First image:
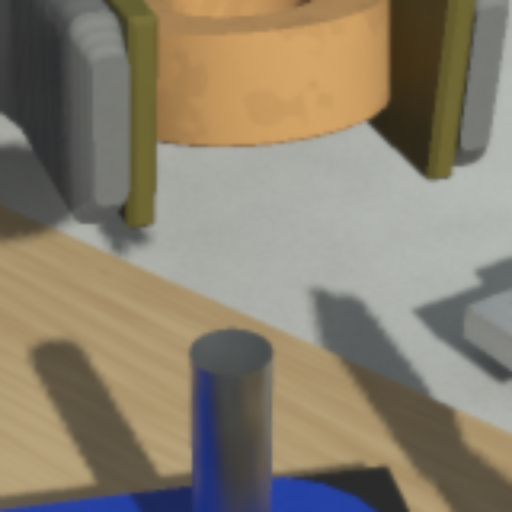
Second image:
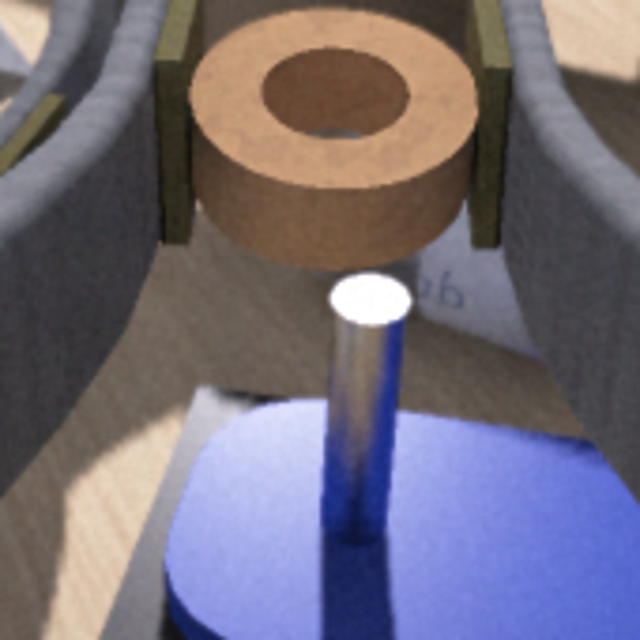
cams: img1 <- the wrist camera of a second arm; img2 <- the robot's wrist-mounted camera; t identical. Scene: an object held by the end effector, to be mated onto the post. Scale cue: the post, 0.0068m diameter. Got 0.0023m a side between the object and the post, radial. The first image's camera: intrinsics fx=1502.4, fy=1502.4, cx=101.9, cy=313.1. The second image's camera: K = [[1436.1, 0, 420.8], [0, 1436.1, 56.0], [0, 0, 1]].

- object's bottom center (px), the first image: (247, 105)
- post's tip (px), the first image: (231, 351)
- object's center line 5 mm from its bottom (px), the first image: (244, 42)
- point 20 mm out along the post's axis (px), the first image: (231, 126)
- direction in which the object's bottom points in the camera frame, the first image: [0.09, 0.91, 0.40]
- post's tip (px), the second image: (370, 299)
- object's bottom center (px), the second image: (331, 174)
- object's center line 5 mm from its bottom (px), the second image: (334, 126)
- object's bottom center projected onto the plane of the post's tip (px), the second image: (321, 349)
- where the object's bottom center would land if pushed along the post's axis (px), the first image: (246, 296)
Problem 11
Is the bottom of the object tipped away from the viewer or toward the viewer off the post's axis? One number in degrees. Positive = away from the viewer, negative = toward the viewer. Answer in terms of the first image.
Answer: -9
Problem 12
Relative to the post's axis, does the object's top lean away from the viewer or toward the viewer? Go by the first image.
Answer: away
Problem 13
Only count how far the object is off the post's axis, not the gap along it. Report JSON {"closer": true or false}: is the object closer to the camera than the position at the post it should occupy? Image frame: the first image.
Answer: {"closer": false}
